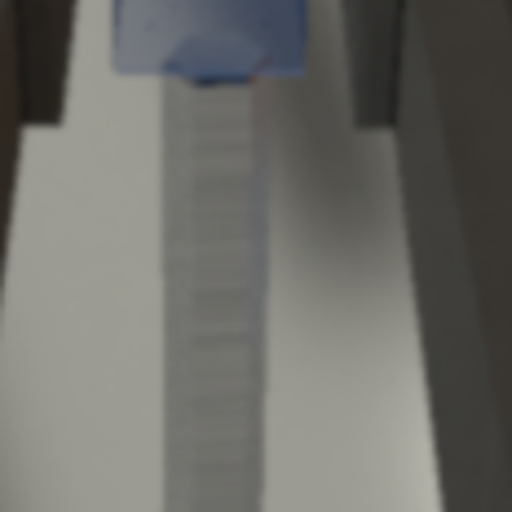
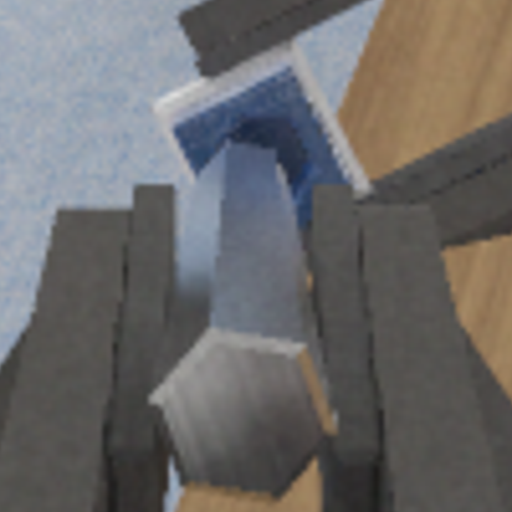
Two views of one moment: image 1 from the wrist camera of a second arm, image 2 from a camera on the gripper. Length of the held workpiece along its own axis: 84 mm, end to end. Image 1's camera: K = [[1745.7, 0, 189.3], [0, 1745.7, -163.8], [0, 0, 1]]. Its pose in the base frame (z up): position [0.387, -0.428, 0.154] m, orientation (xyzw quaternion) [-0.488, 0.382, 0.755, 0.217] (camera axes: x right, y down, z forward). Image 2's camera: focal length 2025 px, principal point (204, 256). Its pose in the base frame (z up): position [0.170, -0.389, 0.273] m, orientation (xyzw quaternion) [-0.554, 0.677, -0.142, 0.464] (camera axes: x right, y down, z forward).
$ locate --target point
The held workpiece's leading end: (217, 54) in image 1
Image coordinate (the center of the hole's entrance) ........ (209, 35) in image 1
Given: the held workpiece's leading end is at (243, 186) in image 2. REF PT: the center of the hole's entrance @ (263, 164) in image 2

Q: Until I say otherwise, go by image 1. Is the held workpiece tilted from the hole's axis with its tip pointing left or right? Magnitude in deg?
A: 0.0°

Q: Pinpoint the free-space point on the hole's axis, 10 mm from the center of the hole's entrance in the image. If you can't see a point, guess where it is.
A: (208, 157)

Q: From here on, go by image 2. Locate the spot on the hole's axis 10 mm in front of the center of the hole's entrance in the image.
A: (265, 177)

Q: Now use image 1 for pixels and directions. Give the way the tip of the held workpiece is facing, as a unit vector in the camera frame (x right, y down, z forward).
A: [0.00, -0.92, -0.40]

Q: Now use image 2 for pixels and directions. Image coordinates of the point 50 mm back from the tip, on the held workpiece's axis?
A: (243, 284)

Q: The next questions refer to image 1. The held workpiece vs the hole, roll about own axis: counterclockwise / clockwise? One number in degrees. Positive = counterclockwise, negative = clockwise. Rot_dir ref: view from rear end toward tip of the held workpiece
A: -6.8

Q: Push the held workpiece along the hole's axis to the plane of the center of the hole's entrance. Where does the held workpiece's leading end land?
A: (217, 19)

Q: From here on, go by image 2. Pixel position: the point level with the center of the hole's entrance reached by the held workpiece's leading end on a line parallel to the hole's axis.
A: (243, 182)

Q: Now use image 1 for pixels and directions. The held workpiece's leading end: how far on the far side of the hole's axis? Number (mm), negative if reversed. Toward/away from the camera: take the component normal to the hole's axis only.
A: 2.2

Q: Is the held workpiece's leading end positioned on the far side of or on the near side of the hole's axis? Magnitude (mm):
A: Far side, 2.2 mm

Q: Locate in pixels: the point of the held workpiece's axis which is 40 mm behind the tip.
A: (214, 489)

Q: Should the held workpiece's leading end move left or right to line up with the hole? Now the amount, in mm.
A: Left, 0.6 mm

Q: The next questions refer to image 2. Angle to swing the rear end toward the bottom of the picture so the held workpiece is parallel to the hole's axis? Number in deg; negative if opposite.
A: 0.0
